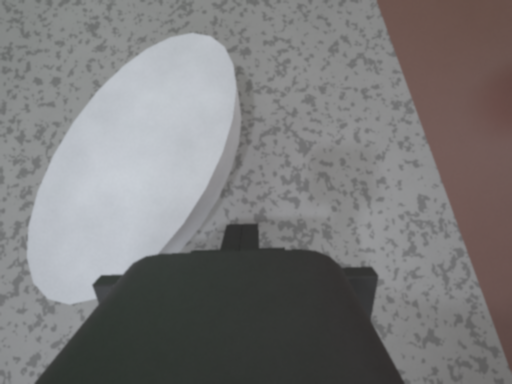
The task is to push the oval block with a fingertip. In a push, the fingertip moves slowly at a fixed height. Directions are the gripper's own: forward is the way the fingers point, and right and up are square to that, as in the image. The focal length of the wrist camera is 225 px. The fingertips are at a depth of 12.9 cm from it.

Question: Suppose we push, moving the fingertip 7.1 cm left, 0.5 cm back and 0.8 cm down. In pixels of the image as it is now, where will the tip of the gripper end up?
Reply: [118, 257]

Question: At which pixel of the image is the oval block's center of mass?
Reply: [152, 163]

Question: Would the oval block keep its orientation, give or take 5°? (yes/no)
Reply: no
